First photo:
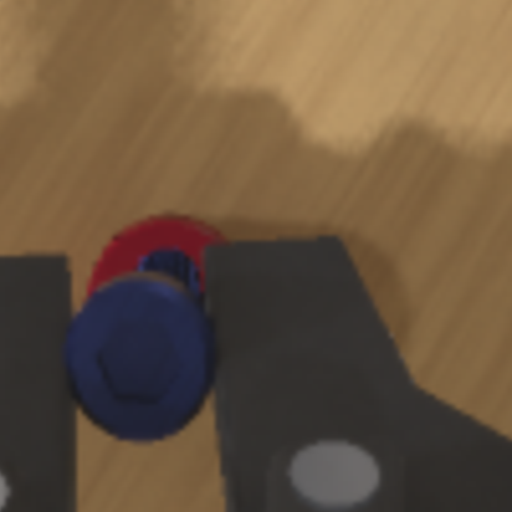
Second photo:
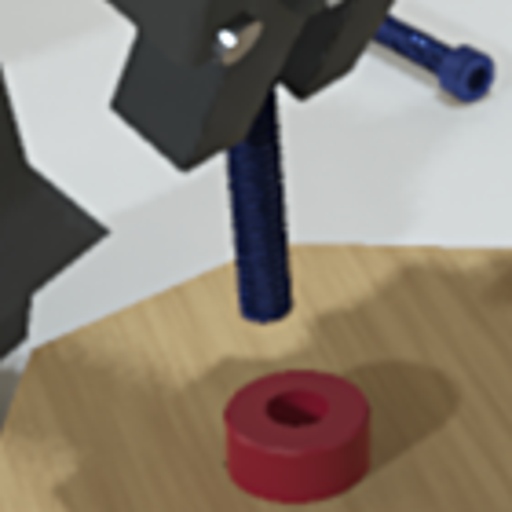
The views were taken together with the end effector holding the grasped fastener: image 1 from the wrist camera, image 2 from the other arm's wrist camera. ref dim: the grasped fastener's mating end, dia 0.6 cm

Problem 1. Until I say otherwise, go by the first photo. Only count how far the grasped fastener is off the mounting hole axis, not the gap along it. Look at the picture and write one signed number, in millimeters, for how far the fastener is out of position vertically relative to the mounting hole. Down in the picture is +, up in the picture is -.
-4 mm
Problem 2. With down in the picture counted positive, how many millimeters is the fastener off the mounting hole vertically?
-4 mm
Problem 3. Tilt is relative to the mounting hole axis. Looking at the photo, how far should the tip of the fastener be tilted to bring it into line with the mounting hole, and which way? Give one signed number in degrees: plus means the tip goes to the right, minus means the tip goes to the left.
-2°
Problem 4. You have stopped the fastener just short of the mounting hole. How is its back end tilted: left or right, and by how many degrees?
Left, 2°
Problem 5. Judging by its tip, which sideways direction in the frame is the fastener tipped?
Right
